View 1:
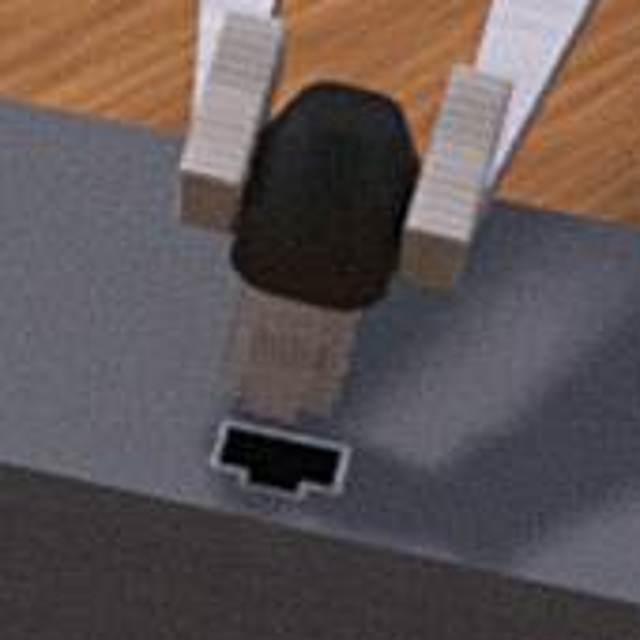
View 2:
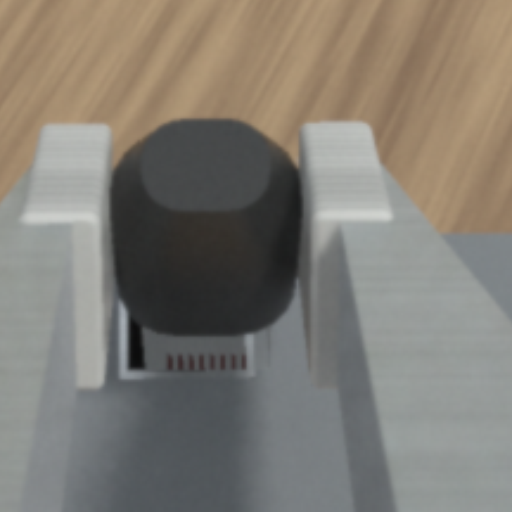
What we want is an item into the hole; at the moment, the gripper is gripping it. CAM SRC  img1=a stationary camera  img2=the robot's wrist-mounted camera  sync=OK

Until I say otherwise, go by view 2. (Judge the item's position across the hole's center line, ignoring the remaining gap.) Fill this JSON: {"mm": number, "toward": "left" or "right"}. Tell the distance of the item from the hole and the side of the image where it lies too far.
{"mm": 2.0, "toward": "right"}

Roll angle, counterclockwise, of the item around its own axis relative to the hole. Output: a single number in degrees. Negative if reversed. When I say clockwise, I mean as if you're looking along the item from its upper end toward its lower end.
-1

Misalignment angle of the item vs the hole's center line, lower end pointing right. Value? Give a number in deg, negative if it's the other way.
3

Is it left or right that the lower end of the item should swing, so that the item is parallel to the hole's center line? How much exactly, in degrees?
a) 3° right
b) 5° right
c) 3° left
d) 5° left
c

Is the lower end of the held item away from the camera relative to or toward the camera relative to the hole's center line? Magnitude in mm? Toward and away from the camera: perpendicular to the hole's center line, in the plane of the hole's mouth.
2.5 mm toward

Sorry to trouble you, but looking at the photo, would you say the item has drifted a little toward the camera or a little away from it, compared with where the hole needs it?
toward
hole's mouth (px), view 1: (280, 457)
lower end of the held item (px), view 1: (278, 386)
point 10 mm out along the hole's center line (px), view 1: (296, 378)
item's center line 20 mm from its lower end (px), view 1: (320, 228)
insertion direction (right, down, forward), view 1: [-0.05, 0.75, 0.65]
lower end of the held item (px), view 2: (206, 337)
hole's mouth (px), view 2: (186, 337)
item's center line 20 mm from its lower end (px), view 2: (206, 243)
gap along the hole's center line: 6.6 mm
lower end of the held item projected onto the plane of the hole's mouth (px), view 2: (204, 363)
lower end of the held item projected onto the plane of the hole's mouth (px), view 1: (268, 438)

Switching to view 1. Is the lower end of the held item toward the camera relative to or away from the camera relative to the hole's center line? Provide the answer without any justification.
away

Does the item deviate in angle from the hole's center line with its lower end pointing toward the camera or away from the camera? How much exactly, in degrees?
2° away

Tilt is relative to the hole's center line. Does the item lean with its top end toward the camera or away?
toward
